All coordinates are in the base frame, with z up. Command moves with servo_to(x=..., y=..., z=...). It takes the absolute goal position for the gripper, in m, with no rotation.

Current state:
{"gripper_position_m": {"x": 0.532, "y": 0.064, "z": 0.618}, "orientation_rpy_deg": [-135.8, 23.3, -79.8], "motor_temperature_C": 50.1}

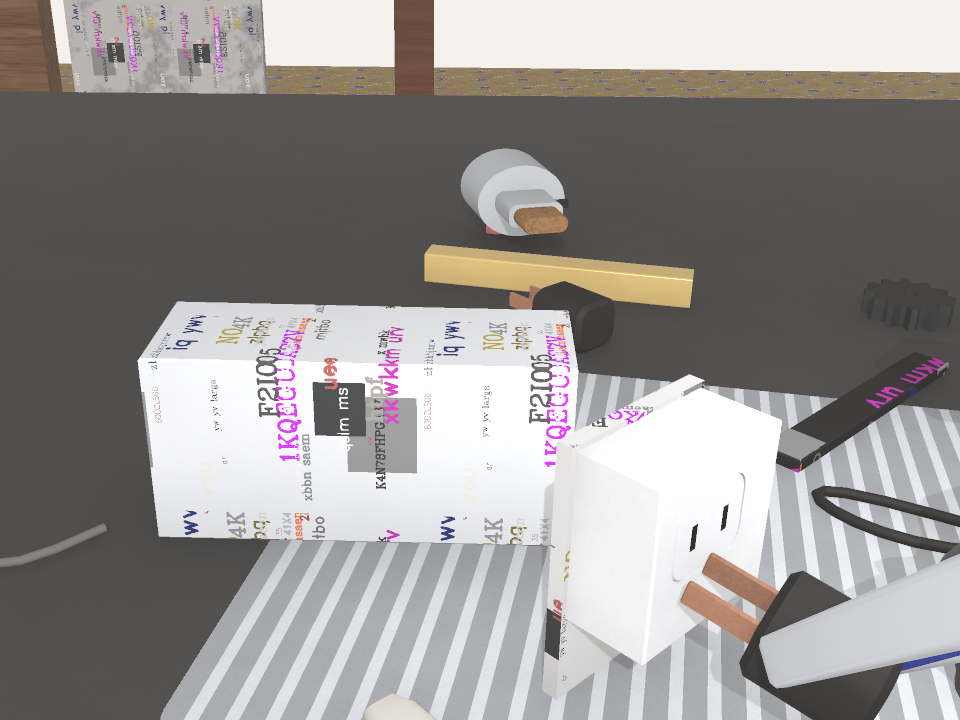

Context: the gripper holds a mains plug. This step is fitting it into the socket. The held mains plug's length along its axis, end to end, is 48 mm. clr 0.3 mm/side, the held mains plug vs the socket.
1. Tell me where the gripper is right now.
{"x": 0.532, "y": 0.064, "z": 0.618}
